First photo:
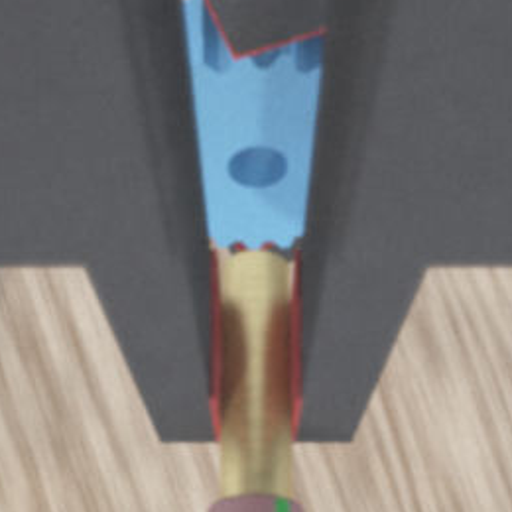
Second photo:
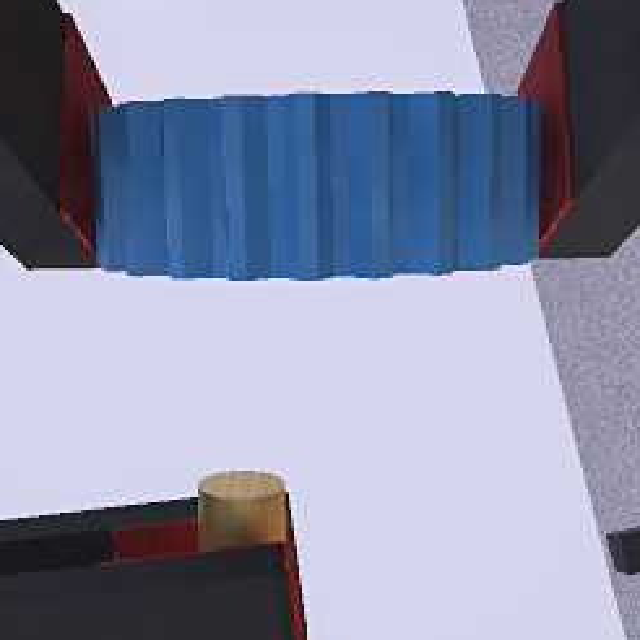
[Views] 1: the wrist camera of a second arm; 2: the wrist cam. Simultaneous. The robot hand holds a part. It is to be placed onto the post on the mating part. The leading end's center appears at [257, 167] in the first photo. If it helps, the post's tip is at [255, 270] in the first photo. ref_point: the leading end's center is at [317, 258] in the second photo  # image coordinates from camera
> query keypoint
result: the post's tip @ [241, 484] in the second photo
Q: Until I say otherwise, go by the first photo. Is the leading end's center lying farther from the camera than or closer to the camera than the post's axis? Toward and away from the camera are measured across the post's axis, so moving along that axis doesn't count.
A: farther

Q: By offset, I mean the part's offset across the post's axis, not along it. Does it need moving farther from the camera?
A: No.

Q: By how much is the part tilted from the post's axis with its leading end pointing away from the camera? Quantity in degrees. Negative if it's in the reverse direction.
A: 1

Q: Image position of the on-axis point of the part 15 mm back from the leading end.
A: [255, 105]

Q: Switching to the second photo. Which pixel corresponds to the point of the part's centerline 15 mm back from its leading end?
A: [315, 139]

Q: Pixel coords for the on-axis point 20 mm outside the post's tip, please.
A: [239, 337]

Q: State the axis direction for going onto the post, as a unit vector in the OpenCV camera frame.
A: [0.00, 0.98, 0.20]

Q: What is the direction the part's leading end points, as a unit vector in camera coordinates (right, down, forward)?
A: [0.02, 0.99, 0.17]

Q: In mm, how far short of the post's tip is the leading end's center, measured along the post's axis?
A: 30.3 mm

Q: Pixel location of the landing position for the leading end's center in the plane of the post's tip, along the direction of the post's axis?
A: [316, 485]

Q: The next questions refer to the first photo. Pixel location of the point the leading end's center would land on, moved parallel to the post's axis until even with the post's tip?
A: [257, 302]

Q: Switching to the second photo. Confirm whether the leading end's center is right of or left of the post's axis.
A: right

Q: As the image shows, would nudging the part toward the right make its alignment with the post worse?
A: Yes
